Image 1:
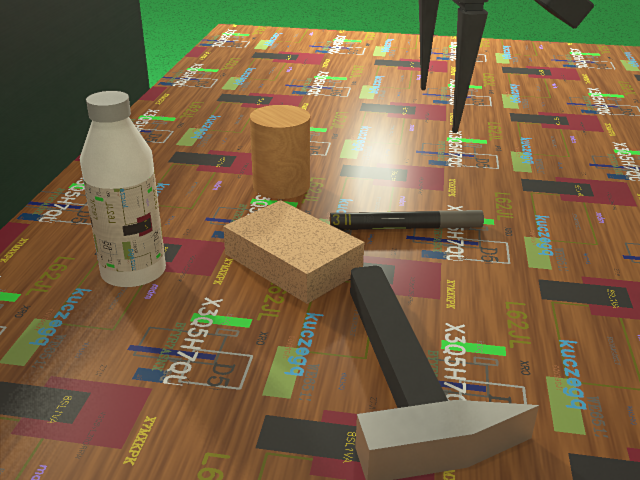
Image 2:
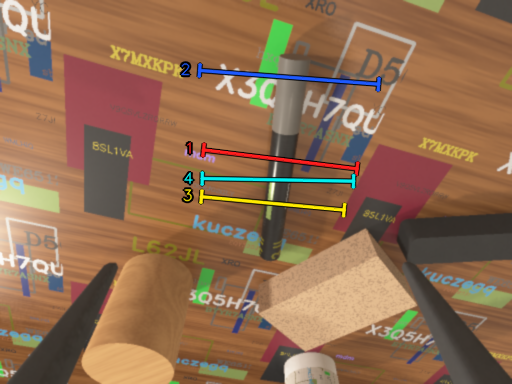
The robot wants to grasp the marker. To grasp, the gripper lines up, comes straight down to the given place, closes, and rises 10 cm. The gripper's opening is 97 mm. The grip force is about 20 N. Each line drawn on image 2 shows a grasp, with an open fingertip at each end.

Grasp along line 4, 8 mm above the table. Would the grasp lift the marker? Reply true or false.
true
